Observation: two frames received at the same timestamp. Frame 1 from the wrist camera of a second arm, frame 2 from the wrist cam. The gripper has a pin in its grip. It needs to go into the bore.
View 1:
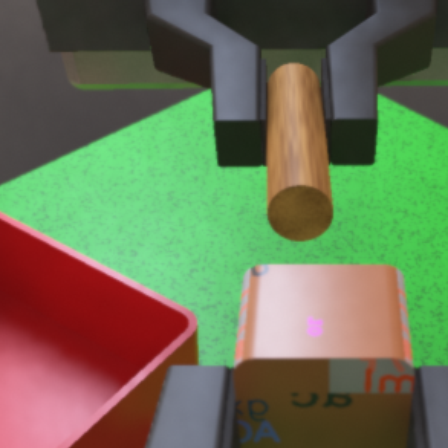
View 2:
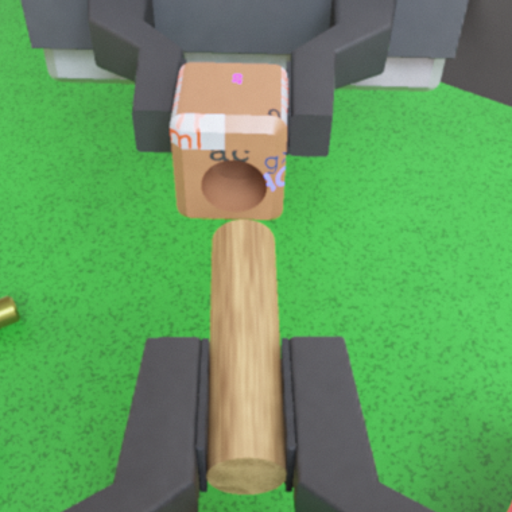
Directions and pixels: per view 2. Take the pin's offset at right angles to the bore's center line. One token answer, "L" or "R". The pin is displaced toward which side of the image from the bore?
R

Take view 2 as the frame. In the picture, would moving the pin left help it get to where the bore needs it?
Yes

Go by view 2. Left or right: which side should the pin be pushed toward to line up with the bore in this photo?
left

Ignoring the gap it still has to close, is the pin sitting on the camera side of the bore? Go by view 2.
Yes

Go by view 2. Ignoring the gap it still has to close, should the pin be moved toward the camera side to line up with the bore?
No

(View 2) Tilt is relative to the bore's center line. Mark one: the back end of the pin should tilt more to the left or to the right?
left
